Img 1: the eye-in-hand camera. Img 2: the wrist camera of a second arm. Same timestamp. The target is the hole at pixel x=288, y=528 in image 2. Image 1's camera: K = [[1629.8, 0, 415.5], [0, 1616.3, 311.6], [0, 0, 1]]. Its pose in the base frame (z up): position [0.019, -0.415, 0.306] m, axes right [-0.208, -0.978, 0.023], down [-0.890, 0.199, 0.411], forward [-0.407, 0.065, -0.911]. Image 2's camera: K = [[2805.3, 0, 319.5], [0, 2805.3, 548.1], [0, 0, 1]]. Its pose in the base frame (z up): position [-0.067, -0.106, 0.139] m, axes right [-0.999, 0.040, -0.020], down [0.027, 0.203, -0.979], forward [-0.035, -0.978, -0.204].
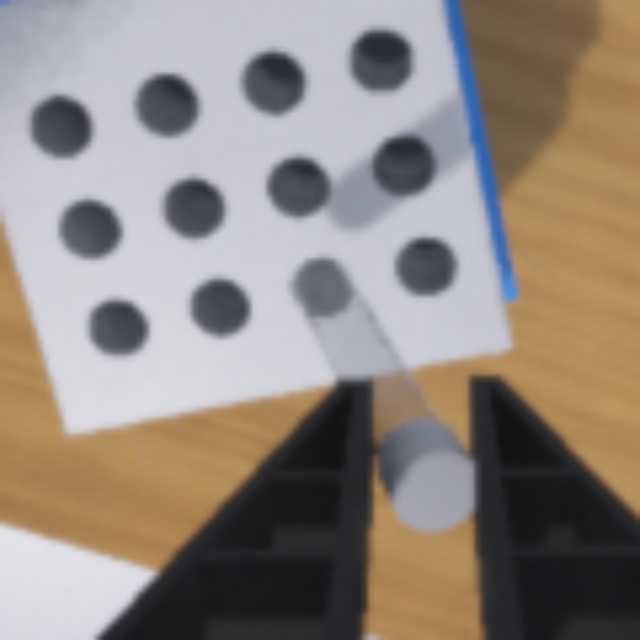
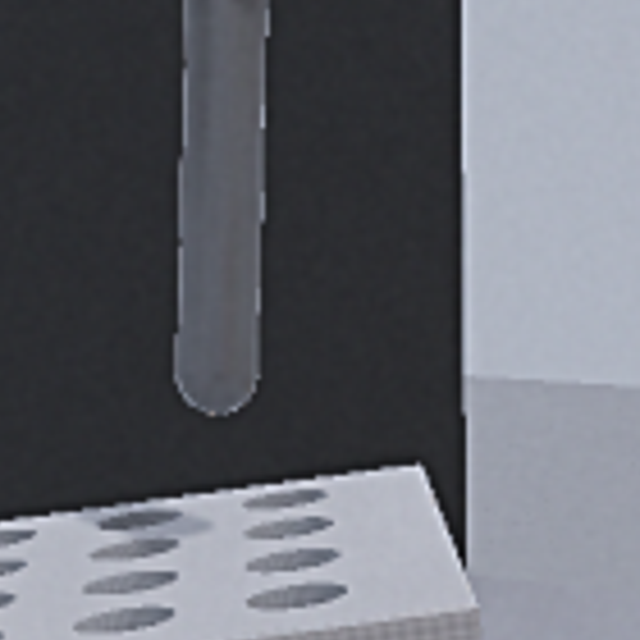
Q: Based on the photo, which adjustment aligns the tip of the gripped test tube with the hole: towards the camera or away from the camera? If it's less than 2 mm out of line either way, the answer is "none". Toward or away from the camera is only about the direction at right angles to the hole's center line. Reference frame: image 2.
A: none
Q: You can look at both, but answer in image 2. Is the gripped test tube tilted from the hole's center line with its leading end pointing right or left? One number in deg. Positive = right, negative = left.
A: -9
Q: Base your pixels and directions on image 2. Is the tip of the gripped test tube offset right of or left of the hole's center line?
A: Left
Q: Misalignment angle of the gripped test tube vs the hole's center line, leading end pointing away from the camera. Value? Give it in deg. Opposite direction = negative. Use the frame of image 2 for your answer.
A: -14
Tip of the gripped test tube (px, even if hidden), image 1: (316, 274)
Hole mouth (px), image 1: (322, 287)
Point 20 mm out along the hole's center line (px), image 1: (314, 330)
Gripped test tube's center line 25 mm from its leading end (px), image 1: (357, 348)
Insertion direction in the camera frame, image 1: [0.00, -0.31, 0.95]
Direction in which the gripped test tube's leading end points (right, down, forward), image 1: [-0.26, -0.40, 0.88]
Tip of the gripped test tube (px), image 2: (216, 413)
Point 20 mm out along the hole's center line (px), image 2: (261, 334)
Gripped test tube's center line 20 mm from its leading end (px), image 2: (221, 216)
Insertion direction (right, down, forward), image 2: [0.13, 0.97, 0.21]
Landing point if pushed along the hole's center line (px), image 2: (233, 533)
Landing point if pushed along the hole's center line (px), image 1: (321, 250)
